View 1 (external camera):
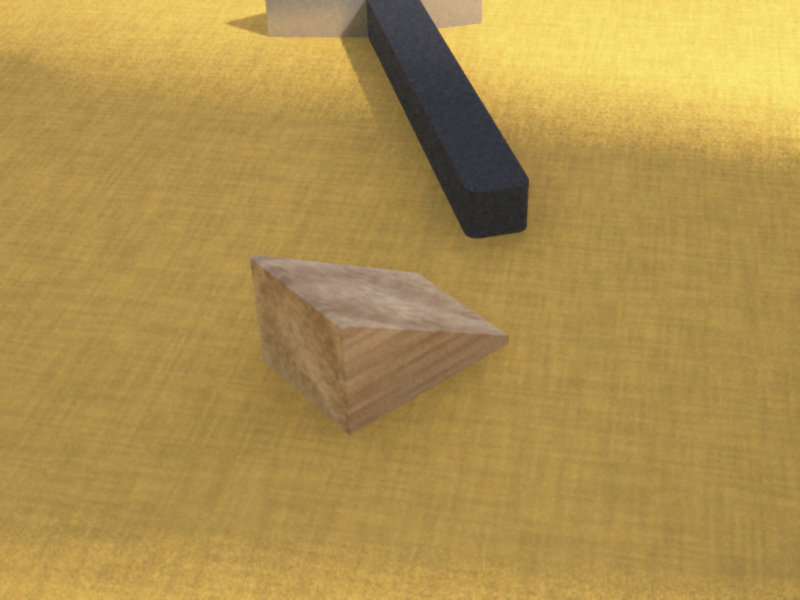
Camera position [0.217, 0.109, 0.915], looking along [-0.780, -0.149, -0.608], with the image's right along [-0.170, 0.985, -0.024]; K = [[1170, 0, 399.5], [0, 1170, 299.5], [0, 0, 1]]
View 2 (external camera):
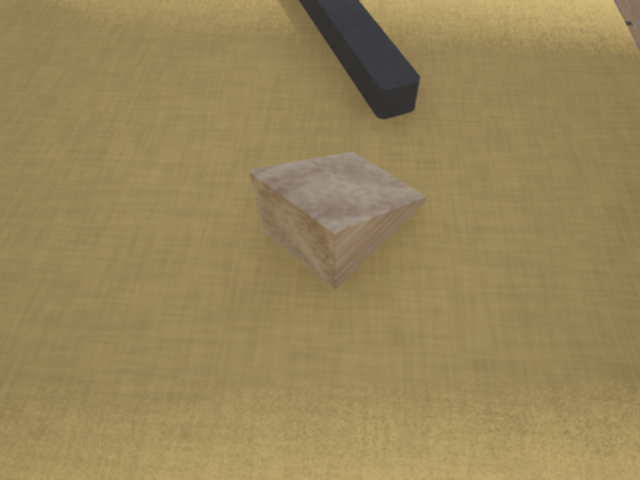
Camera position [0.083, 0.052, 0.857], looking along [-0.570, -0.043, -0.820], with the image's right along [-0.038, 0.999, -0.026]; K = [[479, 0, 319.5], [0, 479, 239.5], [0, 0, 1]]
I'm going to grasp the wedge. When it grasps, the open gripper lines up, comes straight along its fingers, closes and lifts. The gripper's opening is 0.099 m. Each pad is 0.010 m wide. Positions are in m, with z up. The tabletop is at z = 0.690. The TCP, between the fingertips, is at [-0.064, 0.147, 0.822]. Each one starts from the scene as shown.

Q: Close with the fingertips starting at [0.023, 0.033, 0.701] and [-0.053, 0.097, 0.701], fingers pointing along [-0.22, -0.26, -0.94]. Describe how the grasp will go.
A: The fingers miss it, and close on air.

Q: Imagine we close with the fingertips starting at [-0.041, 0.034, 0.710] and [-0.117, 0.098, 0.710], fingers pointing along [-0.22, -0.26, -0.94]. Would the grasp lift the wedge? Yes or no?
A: No
